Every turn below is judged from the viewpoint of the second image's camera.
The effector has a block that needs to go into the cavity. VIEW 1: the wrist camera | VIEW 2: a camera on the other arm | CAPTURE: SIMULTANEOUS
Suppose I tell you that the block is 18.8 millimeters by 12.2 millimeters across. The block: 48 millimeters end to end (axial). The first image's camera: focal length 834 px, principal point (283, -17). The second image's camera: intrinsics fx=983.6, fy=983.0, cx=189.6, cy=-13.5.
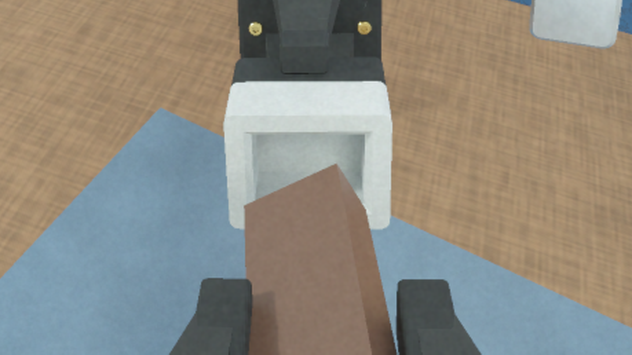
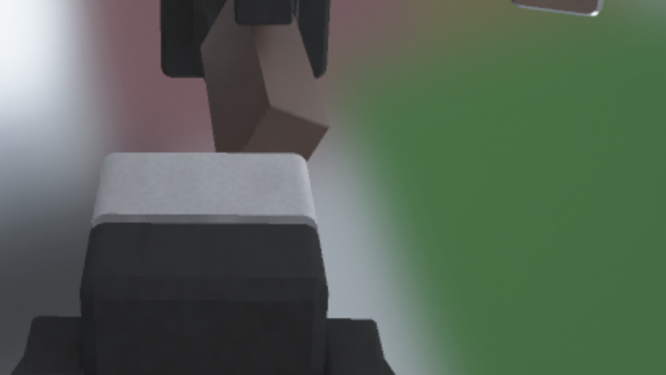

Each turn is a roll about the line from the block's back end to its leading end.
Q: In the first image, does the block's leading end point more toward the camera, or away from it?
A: away

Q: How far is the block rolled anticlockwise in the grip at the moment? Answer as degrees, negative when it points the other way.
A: -26

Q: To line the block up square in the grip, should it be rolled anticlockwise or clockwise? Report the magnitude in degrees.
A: 26 degrees anticlockwise
